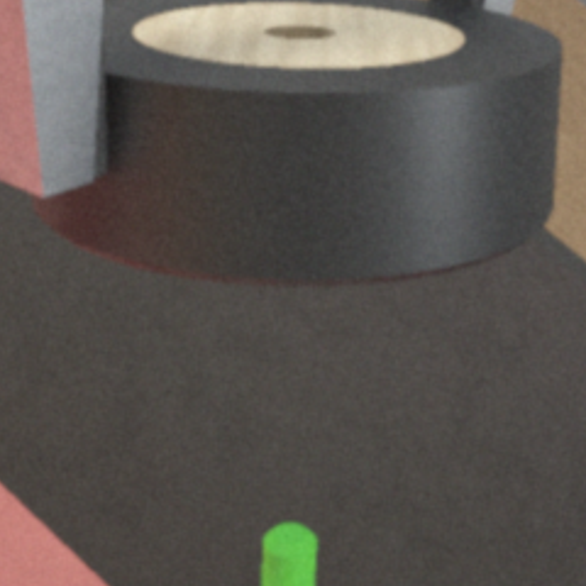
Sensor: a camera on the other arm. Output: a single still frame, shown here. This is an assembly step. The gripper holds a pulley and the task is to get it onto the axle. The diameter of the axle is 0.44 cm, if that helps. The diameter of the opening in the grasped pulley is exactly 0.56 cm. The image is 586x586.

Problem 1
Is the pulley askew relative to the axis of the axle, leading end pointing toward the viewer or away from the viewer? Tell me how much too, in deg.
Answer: 6° toward
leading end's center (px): (295, 198)
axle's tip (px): (290, 533)
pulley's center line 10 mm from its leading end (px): (299, 73)
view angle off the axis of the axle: 54°
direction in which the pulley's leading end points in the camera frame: [-0.04, 0.98, 0.18]
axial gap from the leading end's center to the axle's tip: 3.1 cm
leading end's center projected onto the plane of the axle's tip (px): (278, 538)
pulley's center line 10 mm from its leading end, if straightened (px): (302, 78)
